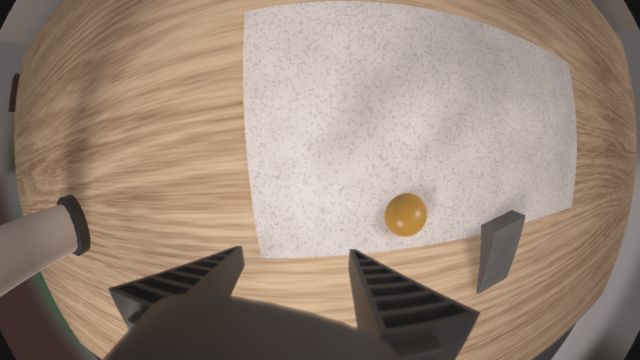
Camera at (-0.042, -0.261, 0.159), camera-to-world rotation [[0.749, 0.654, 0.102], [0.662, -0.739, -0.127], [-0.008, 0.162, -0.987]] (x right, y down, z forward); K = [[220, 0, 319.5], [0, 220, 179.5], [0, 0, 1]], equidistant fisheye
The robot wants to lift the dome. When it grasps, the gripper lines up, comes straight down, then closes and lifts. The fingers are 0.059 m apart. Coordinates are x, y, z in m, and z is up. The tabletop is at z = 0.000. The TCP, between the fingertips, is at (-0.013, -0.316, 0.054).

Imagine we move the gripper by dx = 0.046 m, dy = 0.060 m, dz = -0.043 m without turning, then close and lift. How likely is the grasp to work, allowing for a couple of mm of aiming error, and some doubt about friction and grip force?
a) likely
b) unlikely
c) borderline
c

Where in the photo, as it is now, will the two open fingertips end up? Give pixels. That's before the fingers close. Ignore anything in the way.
(362, 210) and (435, 208)
